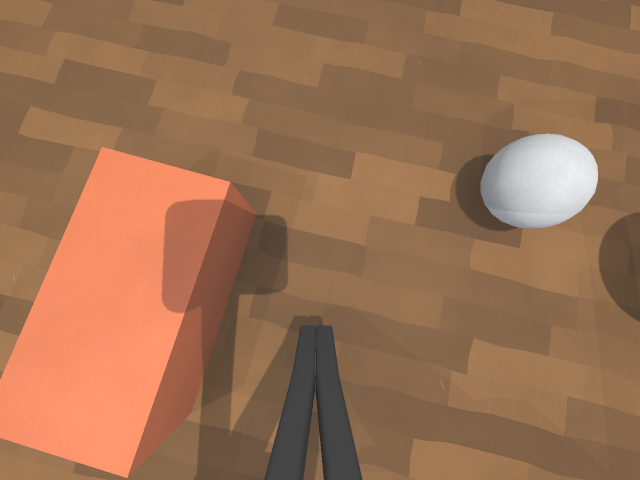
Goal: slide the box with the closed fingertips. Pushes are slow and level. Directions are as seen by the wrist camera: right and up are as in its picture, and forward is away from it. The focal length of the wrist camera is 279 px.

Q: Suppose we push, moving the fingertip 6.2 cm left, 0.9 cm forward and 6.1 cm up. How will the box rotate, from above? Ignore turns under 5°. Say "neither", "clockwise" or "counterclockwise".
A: counterclockwise

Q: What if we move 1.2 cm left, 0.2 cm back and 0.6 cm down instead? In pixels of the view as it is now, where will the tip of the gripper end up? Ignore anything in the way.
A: (291, 350)
